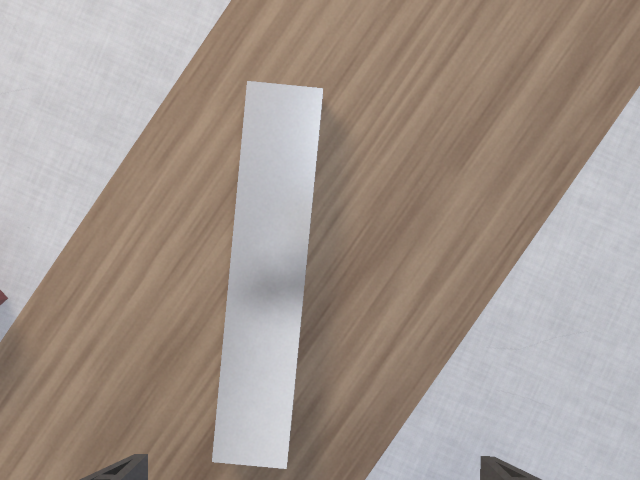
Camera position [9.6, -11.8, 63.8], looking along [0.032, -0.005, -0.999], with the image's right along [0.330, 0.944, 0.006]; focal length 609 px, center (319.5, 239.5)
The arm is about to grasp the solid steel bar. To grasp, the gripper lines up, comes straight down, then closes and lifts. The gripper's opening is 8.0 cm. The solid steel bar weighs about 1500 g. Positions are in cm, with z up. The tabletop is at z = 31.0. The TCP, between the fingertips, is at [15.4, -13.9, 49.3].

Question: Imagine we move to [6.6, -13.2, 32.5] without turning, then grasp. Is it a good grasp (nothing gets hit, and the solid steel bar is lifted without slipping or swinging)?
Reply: No

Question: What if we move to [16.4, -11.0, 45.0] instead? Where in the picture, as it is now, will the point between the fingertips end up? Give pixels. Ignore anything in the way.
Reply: [413, 418]

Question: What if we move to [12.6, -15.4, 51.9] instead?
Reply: [194, 424]

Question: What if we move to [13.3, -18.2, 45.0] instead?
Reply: [162, 401]

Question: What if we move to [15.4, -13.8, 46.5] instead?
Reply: [317, 434]

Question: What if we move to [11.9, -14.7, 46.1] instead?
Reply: [250, 327]
